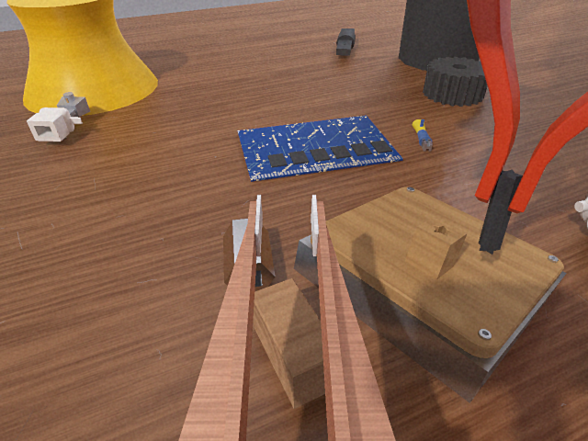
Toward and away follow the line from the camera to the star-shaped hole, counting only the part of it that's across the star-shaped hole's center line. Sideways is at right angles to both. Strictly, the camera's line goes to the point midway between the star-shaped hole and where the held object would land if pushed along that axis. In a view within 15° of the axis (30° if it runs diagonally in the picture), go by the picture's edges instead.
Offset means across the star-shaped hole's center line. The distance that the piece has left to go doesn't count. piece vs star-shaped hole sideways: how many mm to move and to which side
17 mm, left
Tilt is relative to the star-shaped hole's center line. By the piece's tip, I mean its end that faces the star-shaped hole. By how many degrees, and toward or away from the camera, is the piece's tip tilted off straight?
6 degrees, away from the camera.
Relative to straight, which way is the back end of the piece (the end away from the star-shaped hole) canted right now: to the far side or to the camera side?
Camera side
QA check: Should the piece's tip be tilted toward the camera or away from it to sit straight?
The tip should be tilted 6° toward the camera.
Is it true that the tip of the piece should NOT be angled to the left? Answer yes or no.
no
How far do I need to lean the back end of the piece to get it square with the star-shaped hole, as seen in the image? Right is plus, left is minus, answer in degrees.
7°
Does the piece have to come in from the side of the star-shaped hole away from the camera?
No
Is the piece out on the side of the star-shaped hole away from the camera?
No
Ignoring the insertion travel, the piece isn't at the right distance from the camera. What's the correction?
Move it farther from the camera.
